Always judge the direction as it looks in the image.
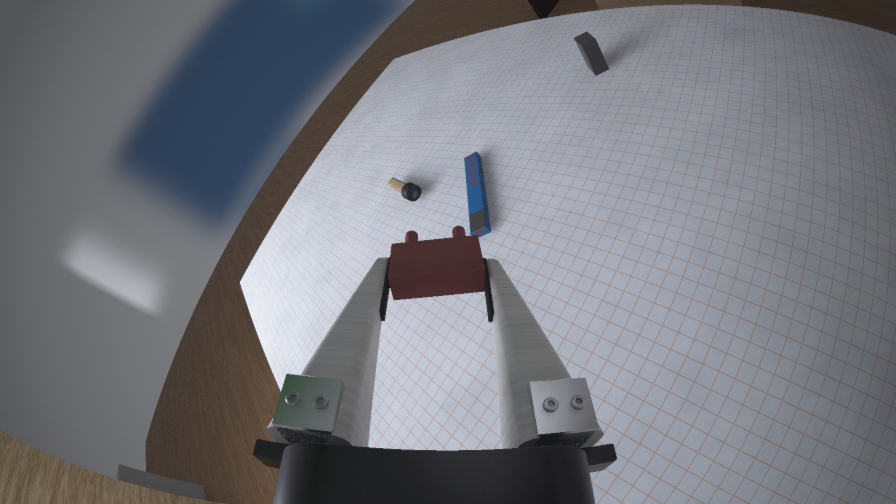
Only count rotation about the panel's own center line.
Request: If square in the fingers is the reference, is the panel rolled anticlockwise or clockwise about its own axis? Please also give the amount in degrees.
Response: 6 deg anticlockwise
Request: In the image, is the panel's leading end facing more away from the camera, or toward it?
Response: Away
